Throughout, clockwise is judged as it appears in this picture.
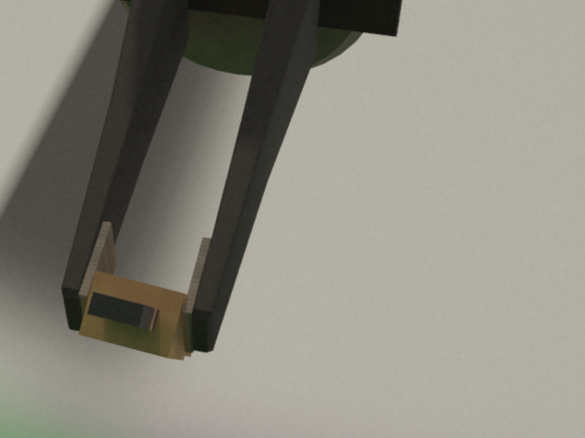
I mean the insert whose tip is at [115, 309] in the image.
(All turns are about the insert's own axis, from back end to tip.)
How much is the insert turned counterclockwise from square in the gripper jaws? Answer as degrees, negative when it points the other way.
-5
